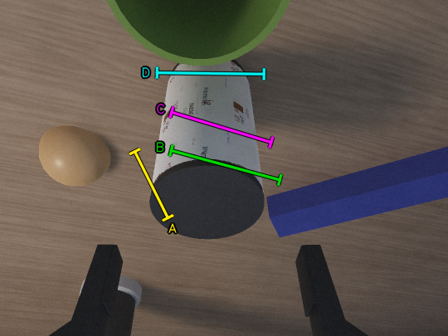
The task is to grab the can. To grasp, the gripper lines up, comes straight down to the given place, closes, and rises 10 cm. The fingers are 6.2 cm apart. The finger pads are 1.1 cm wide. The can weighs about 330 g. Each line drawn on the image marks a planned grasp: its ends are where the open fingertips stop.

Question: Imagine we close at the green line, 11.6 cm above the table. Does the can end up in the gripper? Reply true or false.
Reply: false
